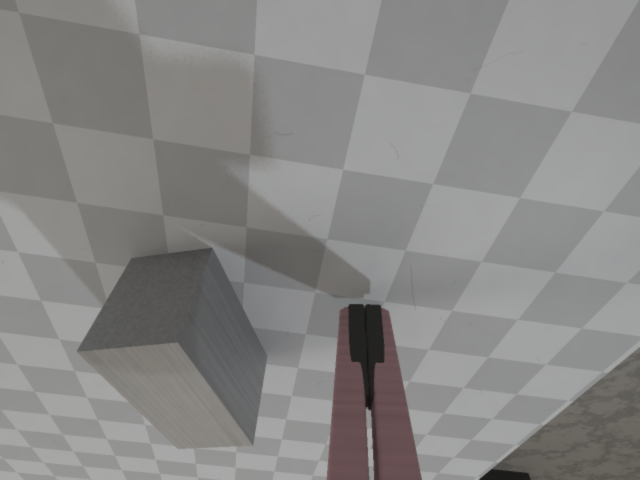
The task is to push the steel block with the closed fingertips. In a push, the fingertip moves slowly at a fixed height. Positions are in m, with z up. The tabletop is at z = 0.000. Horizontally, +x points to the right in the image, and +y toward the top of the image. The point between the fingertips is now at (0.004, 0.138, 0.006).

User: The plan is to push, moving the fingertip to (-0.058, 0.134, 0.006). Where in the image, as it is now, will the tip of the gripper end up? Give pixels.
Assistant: (176, 313)

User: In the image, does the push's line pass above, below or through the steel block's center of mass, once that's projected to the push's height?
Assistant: Above it

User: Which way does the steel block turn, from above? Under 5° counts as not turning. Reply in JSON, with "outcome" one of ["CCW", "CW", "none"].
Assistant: {"outcome": "CCW"}

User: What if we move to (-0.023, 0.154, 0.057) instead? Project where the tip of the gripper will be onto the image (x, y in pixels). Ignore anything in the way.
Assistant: (247, 456)
